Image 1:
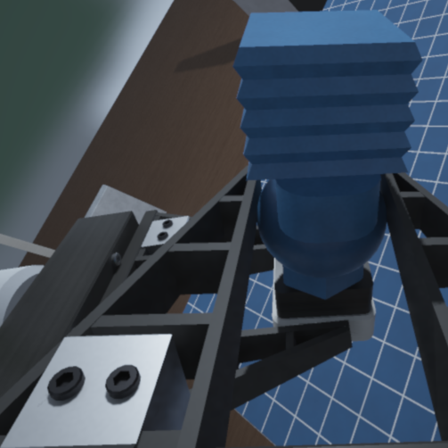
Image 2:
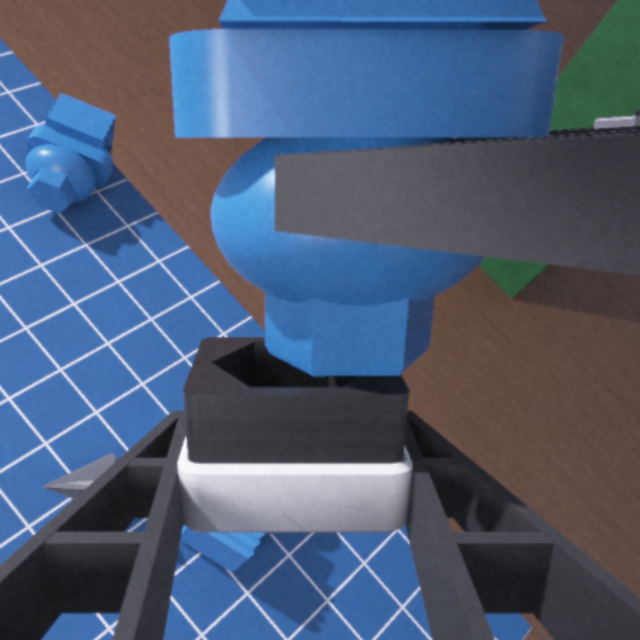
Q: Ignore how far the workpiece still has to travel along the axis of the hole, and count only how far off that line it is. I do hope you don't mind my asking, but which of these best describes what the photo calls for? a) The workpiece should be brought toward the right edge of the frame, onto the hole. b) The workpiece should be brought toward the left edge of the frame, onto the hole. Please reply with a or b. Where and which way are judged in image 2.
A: b

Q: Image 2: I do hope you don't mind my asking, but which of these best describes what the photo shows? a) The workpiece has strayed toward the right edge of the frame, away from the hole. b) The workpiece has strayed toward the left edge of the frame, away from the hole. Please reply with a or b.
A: a

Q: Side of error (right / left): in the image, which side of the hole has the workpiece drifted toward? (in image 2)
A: Right
